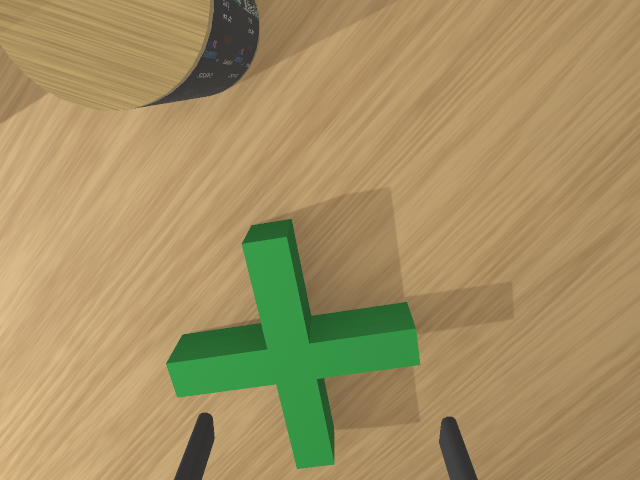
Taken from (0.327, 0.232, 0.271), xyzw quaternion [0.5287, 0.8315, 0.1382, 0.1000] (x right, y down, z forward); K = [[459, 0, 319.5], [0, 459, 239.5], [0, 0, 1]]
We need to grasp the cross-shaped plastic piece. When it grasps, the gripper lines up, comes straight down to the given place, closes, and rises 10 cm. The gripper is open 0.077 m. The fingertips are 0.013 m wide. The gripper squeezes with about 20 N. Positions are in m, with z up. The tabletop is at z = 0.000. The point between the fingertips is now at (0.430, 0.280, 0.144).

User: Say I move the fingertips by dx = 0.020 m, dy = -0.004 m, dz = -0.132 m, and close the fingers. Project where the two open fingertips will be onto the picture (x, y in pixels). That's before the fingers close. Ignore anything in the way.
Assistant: (247, 295) and (370, 296)

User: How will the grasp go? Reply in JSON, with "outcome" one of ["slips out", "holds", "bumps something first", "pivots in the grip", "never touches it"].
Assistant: {"outcome": "holds"}

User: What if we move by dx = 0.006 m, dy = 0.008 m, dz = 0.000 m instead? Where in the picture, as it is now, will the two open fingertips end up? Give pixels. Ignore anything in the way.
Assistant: (228, 446) and (448, 450)

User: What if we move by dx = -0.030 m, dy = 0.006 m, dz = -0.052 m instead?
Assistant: (280, 294) and (459, 296)

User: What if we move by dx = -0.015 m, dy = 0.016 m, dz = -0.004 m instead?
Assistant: (276, 401) and (499, 404)

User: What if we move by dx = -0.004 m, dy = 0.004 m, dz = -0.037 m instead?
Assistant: (246, 358) and (431, 361)

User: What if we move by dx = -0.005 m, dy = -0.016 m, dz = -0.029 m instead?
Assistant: (198, 349) and (393, 352)

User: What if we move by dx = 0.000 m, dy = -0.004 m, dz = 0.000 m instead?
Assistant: (203, 421) and (428, 425)

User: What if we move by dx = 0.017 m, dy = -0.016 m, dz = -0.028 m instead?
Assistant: (178, 392) and (367, 395)

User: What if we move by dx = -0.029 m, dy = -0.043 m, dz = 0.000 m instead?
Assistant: (117, 310) and (363, 313)
